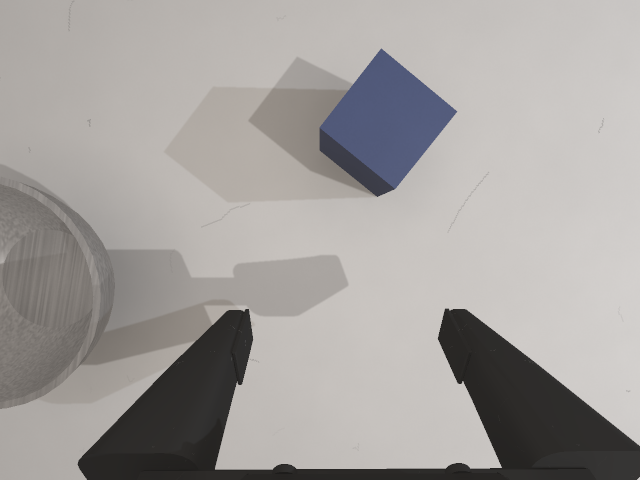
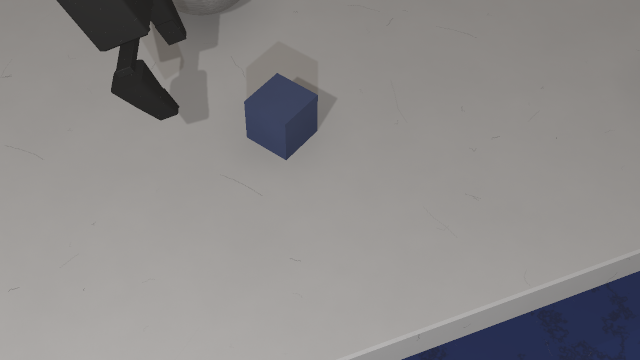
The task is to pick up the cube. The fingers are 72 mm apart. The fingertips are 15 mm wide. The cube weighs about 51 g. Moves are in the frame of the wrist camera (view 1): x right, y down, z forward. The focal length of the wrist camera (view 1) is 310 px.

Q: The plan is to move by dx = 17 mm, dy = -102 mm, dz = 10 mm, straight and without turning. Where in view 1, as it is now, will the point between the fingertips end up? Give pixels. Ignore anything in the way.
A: [385, 70]

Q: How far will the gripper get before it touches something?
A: All the way

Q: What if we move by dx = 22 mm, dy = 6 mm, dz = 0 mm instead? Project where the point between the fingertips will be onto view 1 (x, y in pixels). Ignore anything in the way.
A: [404, 338]
